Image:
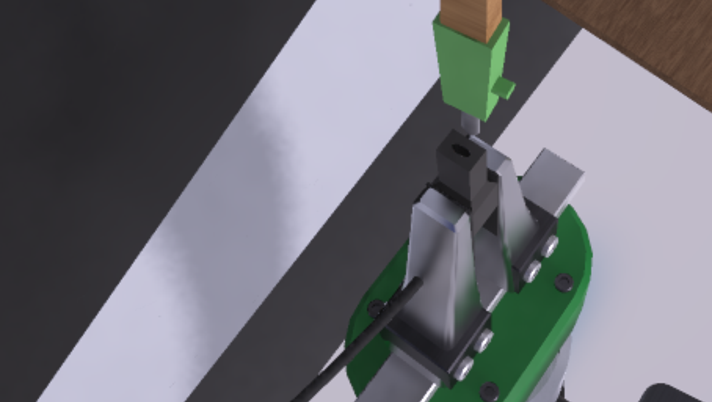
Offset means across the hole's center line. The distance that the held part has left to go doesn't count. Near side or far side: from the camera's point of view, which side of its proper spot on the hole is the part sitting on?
Far side
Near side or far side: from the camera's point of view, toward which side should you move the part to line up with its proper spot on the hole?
Near side
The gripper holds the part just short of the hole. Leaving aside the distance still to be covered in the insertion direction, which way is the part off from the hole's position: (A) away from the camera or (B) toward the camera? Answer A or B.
A
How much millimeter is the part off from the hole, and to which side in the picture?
1.9 mm to the right
